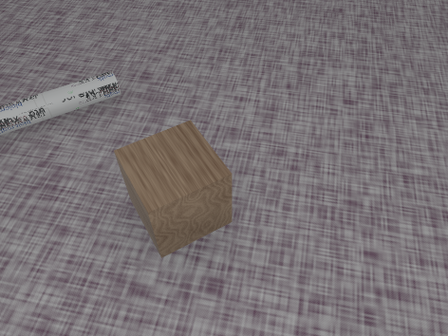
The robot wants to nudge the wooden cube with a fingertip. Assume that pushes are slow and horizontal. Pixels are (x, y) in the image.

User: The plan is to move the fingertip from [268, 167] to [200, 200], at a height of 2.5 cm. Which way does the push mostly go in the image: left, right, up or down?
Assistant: left

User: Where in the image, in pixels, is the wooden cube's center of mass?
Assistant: [176, 188]

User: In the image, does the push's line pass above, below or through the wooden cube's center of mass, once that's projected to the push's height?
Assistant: Below it

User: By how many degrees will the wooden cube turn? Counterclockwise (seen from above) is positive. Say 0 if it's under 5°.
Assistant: -24
